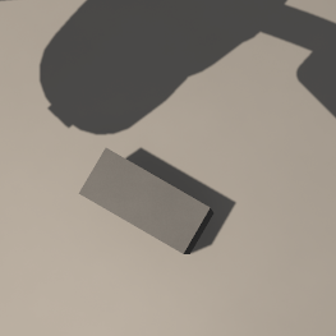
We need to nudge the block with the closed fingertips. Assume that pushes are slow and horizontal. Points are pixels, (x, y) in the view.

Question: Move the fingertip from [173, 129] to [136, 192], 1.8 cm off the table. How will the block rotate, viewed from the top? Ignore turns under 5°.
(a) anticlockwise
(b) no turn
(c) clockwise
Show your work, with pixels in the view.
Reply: In the view, it goes mostly down.
The center of mass is at [150, 203].
The push's line passes left of the center of mass.
Pushing down, left of the center of mass, turns it counterclockwise.
Answer: a
